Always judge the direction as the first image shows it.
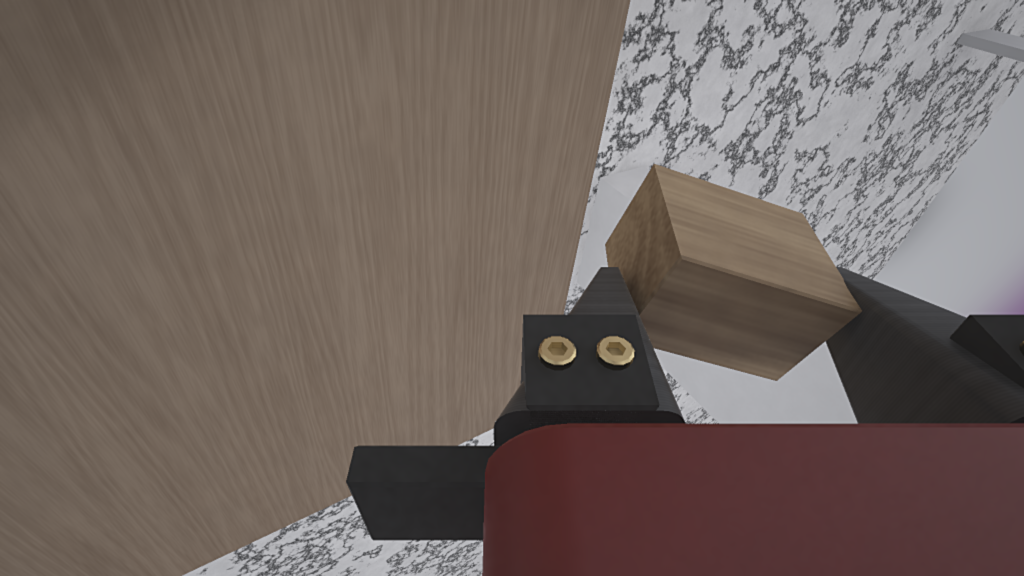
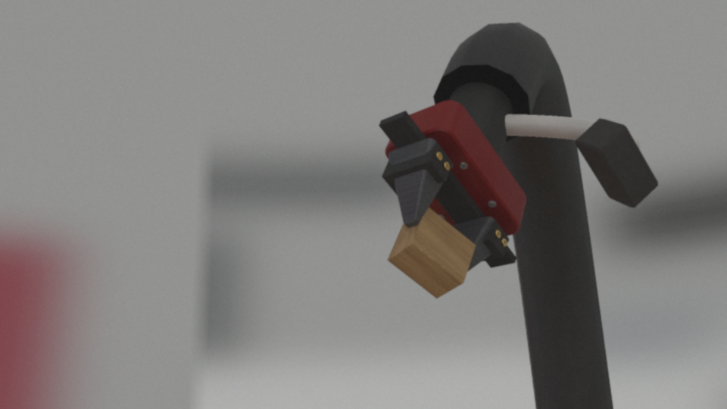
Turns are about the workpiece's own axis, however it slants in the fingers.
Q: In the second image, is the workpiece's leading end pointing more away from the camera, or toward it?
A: toward

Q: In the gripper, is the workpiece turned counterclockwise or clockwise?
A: clockwise
